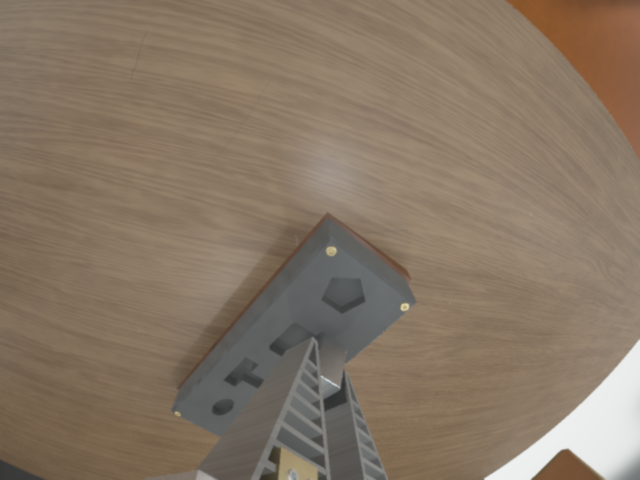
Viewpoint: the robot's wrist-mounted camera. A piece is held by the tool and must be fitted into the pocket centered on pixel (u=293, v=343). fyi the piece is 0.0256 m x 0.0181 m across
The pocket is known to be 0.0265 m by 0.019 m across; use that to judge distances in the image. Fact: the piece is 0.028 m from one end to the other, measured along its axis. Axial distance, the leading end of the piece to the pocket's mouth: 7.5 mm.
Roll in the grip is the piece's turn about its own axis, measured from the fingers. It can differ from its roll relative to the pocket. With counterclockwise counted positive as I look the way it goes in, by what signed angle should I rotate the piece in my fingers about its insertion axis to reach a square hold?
-16°

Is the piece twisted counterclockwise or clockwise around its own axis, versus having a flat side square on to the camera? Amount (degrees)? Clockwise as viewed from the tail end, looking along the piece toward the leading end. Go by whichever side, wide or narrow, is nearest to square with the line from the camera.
29° clockwise

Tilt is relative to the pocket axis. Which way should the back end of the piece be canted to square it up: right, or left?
It should be canted right.

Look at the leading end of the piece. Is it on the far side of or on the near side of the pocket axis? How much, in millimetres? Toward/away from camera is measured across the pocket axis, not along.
2.0 mm to the near side

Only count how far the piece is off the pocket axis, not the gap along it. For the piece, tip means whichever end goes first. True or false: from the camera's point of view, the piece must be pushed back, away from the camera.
True
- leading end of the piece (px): [321, 350]
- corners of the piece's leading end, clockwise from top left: [295, 352], [322, 330], [348, 348], [319, 368]
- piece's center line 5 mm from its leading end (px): [319, 357]
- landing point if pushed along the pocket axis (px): [320, 342]
